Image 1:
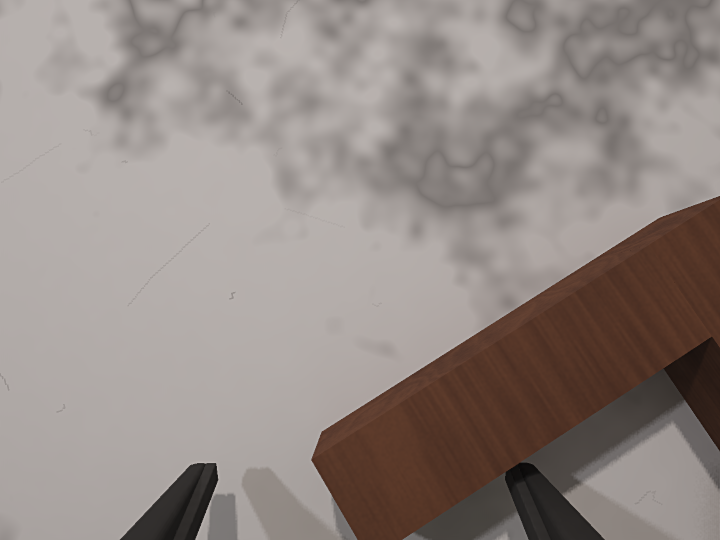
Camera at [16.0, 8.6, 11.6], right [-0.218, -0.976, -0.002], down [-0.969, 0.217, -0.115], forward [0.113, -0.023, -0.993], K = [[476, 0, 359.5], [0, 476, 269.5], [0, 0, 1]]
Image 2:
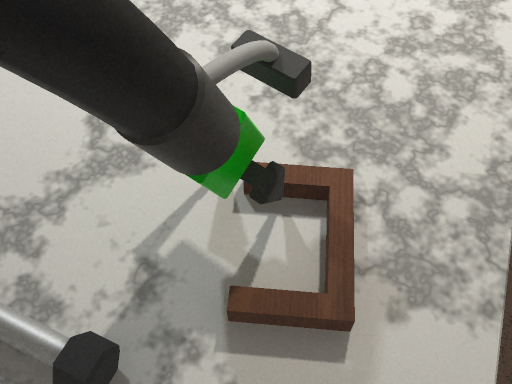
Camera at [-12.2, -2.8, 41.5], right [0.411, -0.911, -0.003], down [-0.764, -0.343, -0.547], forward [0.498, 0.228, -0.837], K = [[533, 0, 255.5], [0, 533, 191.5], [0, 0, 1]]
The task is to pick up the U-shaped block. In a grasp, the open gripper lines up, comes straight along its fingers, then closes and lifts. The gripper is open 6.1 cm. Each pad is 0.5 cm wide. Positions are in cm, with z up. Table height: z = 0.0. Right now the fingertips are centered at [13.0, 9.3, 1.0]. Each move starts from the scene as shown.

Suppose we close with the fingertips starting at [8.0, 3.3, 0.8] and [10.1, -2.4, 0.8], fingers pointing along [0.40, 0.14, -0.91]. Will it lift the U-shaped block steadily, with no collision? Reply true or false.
true

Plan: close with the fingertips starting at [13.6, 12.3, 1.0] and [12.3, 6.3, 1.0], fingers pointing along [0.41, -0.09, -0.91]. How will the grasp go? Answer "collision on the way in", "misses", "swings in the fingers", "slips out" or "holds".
slips out

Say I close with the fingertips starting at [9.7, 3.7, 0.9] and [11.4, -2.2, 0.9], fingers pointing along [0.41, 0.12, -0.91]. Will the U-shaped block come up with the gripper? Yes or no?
Yes

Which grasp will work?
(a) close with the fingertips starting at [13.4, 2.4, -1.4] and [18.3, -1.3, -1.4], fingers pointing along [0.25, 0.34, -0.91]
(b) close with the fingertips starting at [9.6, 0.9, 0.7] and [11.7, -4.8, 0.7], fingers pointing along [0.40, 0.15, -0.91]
(b)

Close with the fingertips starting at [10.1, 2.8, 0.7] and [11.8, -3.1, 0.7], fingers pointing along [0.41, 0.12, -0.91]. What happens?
It's held firmly, and lifts cleanly.

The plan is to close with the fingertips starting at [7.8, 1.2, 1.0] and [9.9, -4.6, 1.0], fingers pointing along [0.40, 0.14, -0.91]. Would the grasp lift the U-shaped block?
Yes.

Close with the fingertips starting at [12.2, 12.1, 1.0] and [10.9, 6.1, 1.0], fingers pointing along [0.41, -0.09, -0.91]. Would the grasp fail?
Yes

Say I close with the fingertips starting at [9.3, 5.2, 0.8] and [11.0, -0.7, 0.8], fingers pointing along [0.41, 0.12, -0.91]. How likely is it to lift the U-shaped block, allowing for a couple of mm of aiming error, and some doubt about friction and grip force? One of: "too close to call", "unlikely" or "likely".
unlikely
